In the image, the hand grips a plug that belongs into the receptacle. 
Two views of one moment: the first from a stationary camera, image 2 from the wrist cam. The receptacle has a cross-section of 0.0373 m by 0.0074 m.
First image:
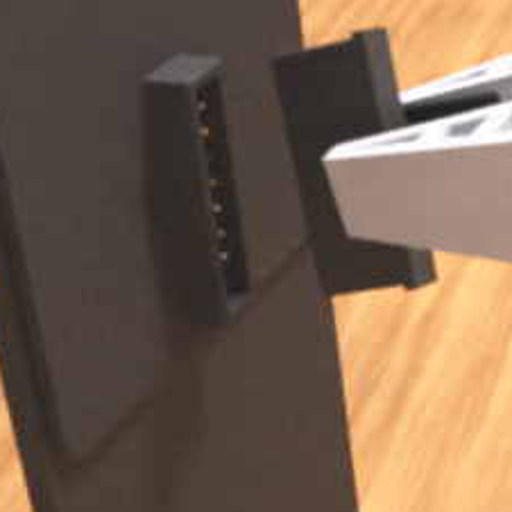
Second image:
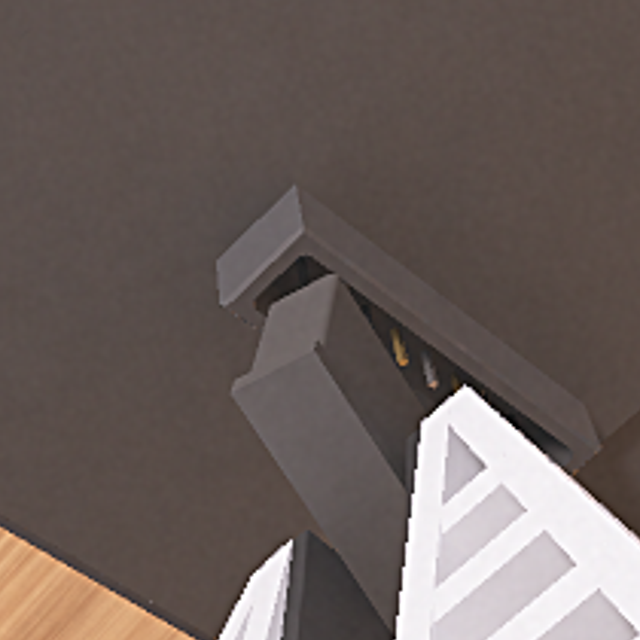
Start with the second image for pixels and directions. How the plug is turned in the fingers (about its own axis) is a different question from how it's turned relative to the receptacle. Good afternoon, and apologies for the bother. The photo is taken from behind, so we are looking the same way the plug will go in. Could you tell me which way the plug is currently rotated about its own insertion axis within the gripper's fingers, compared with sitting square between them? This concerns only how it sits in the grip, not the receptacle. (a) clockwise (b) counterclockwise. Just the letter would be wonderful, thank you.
a
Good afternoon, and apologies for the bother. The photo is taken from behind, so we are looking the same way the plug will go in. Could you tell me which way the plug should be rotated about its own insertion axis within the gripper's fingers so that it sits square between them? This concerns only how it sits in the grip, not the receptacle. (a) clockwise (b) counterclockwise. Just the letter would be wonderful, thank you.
b
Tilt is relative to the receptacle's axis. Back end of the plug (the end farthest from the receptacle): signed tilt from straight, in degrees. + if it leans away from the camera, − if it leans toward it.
-12°
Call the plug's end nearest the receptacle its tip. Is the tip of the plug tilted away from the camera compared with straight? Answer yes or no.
yes
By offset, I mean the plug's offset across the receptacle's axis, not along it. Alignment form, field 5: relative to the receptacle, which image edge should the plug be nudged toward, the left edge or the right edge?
Right edge
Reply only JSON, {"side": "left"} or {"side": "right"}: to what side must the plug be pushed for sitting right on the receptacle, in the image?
{"side": "right"}
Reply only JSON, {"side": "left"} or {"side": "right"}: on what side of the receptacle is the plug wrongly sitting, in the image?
{"side": "left"}
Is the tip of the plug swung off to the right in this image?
Yes.
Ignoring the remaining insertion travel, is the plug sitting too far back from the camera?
No.
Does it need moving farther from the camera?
Yes.
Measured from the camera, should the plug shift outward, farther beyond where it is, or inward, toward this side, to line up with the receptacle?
Outward
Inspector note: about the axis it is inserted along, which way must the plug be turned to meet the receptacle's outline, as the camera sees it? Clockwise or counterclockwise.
counterclockwise
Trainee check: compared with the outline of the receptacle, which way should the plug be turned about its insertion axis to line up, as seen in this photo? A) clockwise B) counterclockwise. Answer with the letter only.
B
